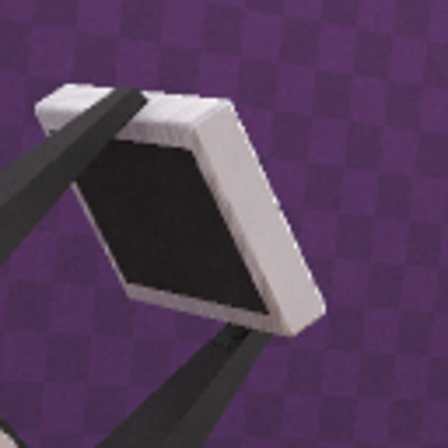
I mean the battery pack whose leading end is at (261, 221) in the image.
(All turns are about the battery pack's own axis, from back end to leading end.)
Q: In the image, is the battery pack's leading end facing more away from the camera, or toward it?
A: toward
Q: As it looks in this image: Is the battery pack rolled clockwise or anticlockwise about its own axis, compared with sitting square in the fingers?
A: clockwise
